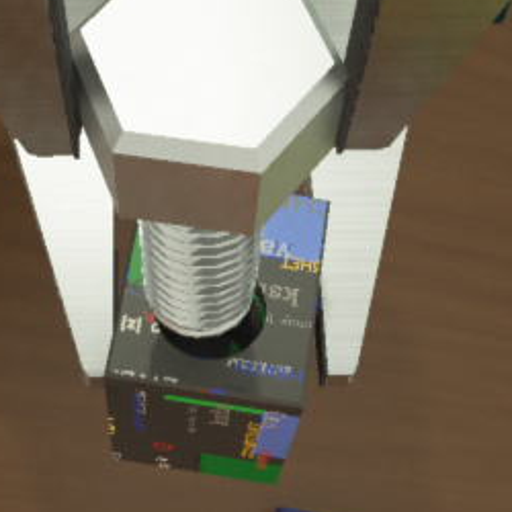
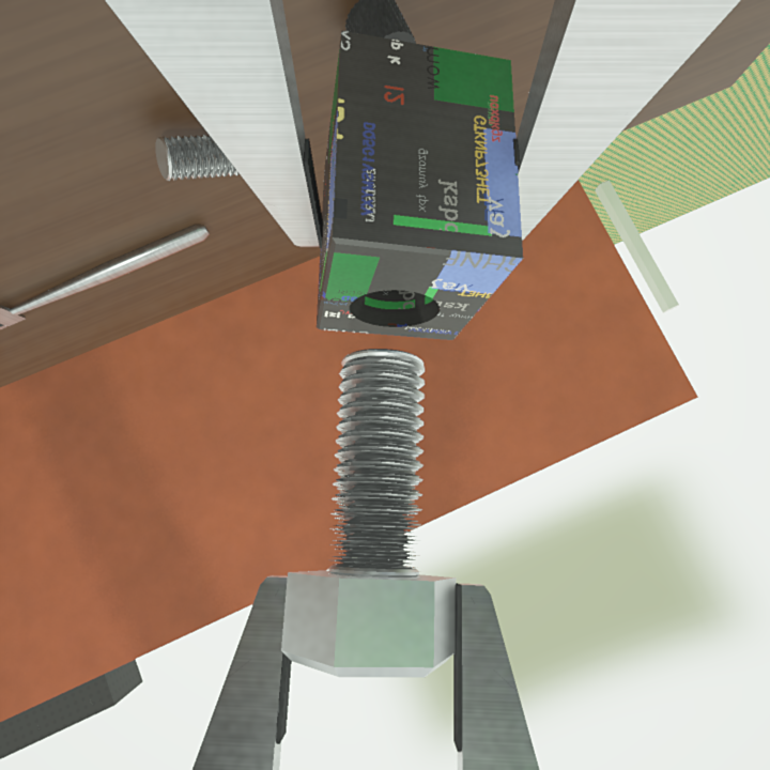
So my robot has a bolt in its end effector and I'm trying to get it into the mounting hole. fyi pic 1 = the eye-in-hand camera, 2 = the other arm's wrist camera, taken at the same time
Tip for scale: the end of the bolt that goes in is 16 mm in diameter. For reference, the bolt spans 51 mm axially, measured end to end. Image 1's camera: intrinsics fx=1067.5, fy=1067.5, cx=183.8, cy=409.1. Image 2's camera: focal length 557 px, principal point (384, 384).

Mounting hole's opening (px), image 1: (210, 307)
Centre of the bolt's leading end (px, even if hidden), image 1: (199, 289)
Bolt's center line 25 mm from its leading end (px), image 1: (202, 193)
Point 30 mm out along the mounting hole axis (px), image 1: (221, 201)
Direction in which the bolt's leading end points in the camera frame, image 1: [0.00, 0.36, 0.93]
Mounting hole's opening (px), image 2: (394, 310)
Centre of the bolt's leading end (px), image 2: (382, 361)
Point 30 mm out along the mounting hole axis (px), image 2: (393, 468)
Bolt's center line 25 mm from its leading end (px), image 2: (377, 496)
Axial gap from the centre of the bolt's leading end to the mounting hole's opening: 9.7 mm
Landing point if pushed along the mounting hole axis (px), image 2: (383, 313)
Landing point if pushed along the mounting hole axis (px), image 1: (196, 319)

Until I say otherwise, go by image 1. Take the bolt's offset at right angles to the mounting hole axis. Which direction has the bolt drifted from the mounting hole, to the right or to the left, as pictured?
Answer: It has drifted to the left.

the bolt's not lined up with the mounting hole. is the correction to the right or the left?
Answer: to the right

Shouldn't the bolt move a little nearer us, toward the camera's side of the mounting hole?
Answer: No

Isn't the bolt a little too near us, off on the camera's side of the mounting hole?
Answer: Yes

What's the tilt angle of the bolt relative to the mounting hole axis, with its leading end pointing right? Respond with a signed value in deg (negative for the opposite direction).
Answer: 1

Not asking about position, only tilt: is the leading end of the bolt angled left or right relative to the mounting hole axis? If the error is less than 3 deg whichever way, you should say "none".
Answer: none
